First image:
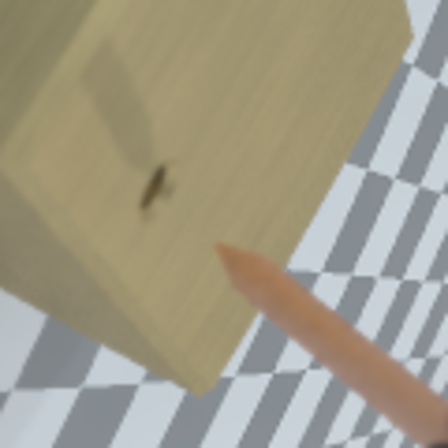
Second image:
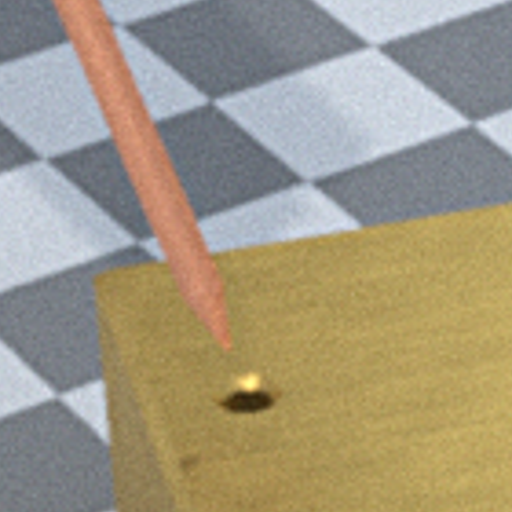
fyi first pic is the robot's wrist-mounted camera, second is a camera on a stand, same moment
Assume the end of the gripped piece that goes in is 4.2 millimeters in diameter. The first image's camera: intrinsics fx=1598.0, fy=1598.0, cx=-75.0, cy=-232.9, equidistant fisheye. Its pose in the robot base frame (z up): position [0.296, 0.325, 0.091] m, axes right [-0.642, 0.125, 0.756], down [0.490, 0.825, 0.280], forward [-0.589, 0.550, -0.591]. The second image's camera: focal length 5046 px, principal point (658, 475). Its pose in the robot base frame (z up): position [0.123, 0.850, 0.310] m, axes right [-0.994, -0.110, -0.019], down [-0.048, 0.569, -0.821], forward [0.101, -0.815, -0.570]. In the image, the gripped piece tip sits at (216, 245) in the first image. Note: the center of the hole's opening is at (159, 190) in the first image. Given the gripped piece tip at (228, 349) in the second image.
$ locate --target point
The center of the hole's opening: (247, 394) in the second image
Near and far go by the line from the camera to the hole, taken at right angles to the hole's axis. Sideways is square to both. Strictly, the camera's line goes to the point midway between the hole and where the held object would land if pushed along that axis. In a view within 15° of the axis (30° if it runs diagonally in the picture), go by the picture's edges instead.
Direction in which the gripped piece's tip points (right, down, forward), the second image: [0.38, 0.90, 0.20]

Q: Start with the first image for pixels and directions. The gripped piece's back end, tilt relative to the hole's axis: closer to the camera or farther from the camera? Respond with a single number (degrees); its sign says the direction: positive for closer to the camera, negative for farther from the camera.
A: 29

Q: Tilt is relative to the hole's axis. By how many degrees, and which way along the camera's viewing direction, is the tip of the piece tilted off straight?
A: 29° away from the camera

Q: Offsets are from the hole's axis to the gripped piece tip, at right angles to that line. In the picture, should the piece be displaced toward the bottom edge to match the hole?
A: No

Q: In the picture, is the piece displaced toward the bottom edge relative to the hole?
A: Yes
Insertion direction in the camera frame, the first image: [-0.76, -0.28, 0.59]
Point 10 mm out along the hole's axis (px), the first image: (248, 233)
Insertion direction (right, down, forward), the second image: [0.02, 0.82, 0.57]
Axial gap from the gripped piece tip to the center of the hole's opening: 0.71 cm
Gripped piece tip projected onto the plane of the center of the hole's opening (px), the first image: (155, 214)

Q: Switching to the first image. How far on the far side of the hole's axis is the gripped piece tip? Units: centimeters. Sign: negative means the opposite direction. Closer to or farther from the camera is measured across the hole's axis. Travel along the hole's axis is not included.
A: 0.17

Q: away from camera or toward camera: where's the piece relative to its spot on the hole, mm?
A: away from camera, 1.7 mm
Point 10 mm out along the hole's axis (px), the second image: (240, 309)
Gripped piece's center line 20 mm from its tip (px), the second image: (146, 161)
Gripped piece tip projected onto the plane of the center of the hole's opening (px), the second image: (233, 409)

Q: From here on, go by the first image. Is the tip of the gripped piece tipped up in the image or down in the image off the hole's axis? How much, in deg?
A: 9° up

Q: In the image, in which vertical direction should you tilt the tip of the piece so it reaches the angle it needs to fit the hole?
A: Down

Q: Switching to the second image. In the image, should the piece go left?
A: No

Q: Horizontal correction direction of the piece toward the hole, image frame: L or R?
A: R
